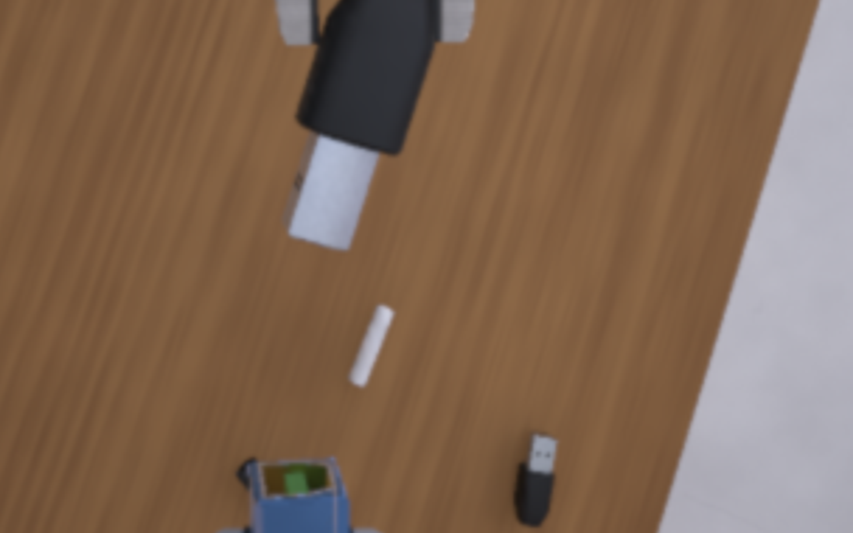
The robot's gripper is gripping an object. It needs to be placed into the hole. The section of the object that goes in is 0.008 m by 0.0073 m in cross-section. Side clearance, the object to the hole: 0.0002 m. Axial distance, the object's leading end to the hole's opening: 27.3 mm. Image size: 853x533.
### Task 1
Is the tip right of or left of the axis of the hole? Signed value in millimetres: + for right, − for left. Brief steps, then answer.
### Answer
Tip at (314, 237), hole at (296, 478)
Gap along the axis ≈ 27.3 mm
Pushed straight in, it lands at (318, 468)
Its miss has a component of 22.1 px right
Scale that way ≈ 8.63 px/mm
Offset = 22.1 / 8.63 = 2.6 mm
Final answer: 2.6
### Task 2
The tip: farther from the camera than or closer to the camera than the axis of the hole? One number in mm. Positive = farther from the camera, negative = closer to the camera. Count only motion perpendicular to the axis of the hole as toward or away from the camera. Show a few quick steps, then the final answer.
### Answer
Tip at (314, 237), hole at (296, 478)
Gap along the axis ≈ 27.3 mm
Pushed straight in, it lands at (318, 468)
Its miss has a component of 9.6 px farther from the camera
Scale that way ≈ 3.68 px/mm
Offset = 9.6 / 3.68 = 2.6 mm
Final answer: 2.6
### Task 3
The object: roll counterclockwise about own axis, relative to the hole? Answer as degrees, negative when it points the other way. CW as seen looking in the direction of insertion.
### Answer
1
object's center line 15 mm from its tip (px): (353, 114)
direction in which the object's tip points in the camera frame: [-0.30, 0.95, 0.02]
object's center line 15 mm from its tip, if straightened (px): (311, 108)
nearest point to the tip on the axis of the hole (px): (291, 243)
